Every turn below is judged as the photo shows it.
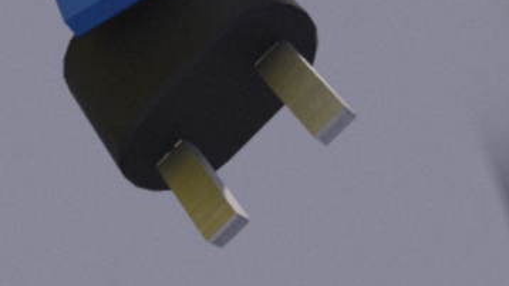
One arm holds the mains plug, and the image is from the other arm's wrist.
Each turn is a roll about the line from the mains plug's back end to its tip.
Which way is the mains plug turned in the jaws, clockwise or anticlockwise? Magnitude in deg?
anticlockwise, 11 degrees
